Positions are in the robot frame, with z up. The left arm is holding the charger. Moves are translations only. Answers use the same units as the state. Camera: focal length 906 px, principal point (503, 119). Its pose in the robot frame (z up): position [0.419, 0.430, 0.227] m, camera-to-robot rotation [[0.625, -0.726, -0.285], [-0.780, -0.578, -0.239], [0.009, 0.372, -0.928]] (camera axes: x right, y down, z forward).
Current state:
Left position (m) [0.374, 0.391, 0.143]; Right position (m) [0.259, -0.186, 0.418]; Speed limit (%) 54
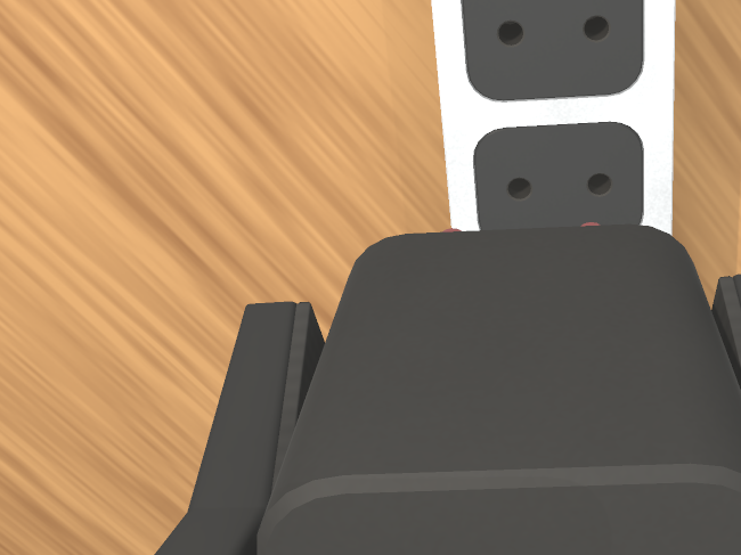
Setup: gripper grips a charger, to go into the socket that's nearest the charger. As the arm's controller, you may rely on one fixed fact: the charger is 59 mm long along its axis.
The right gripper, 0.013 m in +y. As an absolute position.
[0.259, -0.173, 0.418]
